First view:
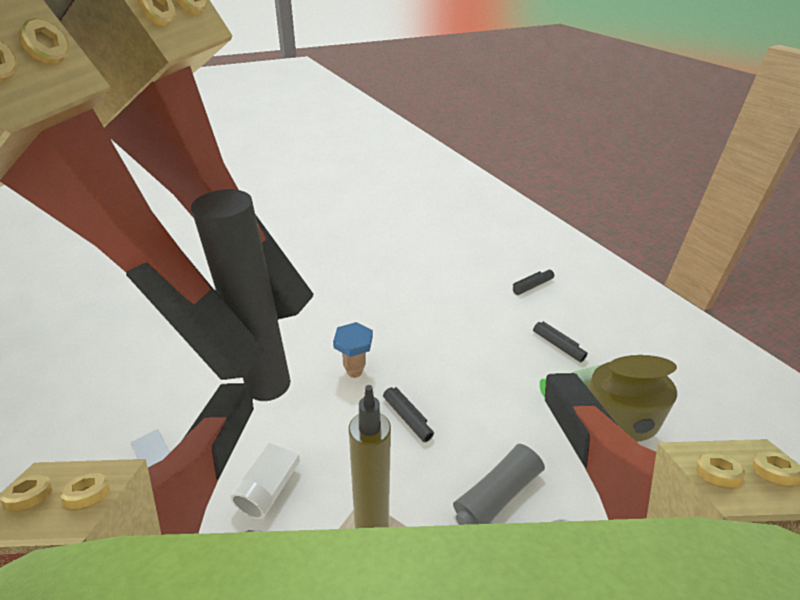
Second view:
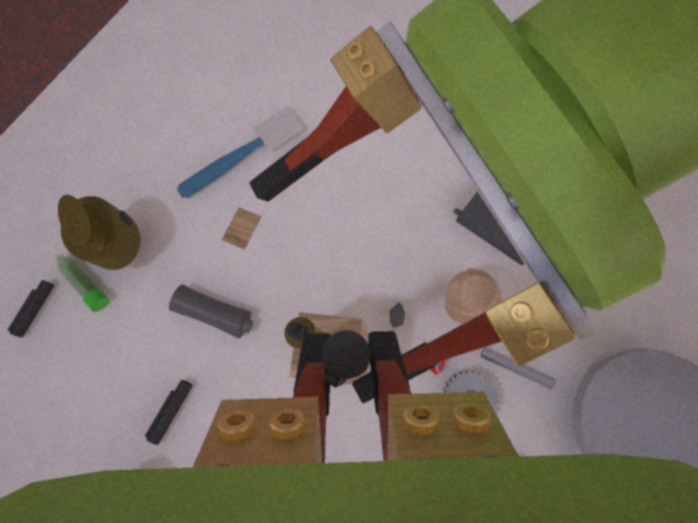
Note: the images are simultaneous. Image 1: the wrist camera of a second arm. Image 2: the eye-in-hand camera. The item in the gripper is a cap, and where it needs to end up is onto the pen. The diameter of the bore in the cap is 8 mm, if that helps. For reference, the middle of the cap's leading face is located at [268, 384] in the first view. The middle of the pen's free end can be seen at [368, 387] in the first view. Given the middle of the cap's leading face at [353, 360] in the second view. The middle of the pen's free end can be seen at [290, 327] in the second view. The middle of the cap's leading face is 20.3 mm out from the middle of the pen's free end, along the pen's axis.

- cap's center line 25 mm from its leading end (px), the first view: [249, 309]
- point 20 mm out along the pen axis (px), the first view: [367, 339]
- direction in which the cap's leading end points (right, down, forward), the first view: [0.01, 0.77, 0.64]
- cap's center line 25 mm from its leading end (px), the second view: [350, 358]
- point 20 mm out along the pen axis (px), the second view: [279, 321]
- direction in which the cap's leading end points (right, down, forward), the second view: [0.04, 0.25, 0.97]
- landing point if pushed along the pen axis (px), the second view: [356, 362]
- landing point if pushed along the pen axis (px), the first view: [278, 434]
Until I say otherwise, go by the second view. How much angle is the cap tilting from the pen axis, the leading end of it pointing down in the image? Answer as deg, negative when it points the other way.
-1
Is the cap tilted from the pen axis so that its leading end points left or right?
left
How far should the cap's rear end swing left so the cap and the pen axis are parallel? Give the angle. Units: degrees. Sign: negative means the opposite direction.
2
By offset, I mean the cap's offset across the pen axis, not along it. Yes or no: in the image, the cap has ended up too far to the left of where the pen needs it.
No
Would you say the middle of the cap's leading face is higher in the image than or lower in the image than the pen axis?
lower
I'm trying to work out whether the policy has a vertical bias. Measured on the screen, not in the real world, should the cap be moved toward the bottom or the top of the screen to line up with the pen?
Top
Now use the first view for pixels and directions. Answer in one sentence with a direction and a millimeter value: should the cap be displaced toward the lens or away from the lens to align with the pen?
It should be displaced 13 mm away from the lens.
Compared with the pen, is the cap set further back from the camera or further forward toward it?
Further forward
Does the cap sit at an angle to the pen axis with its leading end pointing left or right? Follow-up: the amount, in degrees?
2° right
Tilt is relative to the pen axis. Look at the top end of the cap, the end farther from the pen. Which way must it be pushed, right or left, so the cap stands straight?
Right
